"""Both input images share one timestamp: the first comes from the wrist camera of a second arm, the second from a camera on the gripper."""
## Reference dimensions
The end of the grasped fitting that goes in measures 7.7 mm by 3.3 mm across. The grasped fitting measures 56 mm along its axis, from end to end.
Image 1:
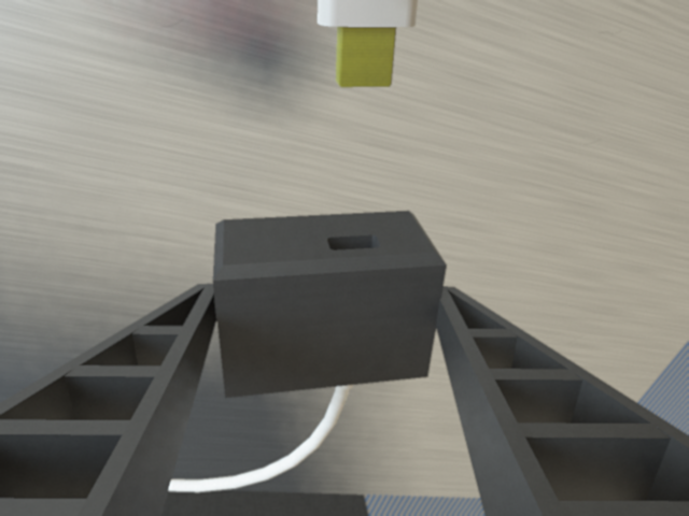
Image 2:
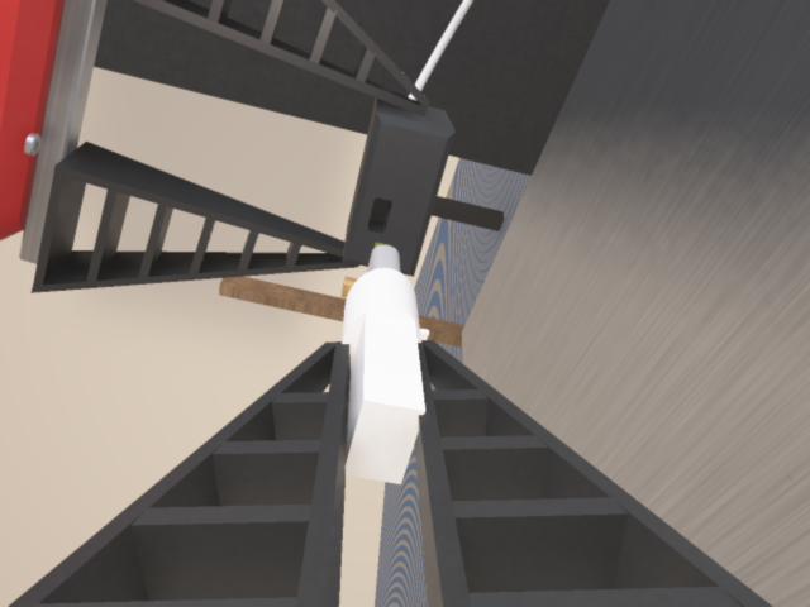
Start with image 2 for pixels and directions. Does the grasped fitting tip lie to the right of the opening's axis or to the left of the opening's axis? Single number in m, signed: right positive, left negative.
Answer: 0.0000
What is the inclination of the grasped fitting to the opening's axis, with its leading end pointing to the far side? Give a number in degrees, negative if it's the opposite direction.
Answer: 0
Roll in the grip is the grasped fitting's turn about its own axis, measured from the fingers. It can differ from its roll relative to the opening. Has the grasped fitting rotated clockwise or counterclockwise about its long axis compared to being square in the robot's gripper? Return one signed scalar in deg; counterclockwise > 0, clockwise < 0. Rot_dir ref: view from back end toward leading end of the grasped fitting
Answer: -14
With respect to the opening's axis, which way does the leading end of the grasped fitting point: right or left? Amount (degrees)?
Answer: 0°
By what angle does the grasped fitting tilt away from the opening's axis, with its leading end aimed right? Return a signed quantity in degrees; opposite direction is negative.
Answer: 0
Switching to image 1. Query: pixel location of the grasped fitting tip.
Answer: [363, 84]
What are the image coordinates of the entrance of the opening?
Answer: [353, 242]
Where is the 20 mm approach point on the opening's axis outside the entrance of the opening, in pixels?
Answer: [360, 128]
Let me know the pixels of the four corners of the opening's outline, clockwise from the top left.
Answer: [326, 237], [375, 234], [381, 247], [330, 250]
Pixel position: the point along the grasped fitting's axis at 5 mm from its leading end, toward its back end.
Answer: [365, 48]
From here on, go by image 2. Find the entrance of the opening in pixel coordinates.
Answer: [379, 215]
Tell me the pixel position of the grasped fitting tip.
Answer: [379, 260]
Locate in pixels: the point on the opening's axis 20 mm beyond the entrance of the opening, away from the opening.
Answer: [379, 247]
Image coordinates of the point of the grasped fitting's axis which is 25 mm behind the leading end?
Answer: [380, 319]
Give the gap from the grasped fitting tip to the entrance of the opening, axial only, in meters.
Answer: 0.0264
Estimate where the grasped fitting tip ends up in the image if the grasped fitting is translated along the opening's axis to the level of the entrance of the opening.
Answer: [379, 216]
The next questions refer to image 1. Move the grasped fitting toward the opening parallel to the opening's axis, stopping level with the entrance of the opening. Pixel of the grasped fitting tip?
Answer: [354, 242]
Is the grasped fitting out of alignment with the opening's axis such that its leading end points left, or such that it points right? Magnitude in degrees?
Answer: 0°
